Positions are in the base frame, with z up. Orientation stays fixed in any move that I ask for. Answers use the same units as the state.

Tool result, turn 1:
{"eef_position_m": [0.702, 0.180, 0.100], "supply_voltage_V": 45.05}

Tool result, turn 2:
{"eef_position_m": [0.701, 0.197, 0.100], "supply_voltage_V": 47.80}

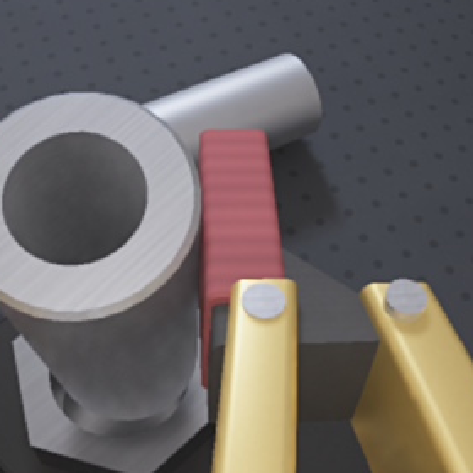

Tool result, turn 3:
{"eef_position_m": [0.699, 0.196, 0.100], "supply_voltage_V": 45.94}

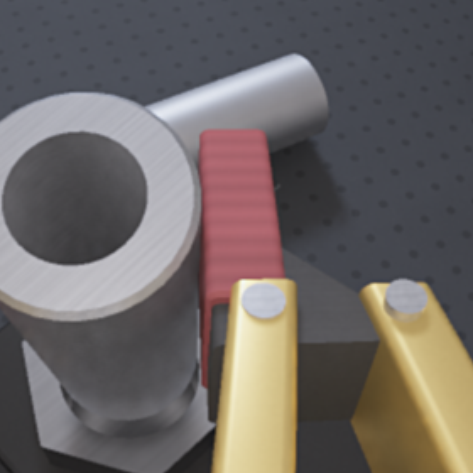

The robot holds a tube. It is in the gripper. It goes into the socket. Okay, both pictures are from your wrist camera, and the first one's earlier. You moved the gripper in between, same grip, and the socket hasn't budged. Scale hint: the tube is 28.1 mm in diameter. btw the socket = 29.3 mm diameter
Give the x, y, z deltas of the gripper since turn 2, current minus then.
[-0.002, -0.001, 0.000]

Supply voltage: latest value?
45.94 V

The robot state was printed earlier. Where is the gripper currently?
[0.699, 0.196, 0.100]
